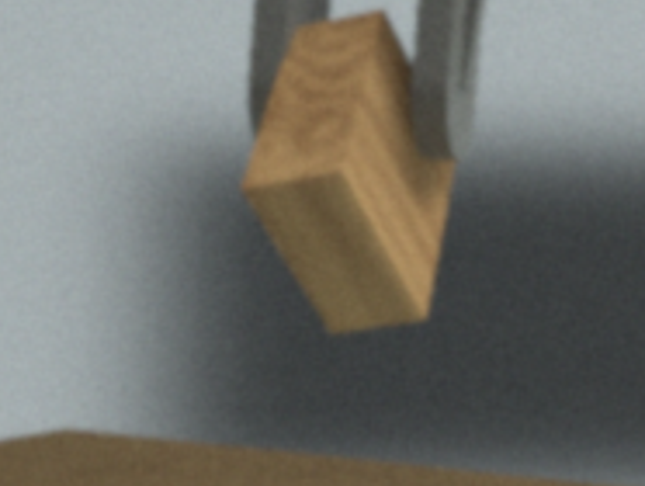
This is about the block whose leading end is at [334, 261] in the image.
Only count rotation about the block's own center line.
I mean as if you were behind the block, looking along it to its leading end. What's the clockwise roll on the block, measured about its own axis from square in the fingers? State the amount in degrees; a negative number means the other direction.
+13
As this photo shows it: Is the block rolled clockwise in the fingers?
no
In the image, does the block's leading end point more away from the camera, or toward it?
toward
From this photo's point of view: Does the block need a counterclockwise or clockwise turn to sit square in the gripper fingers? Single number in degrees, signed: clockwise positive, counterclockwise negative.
+13
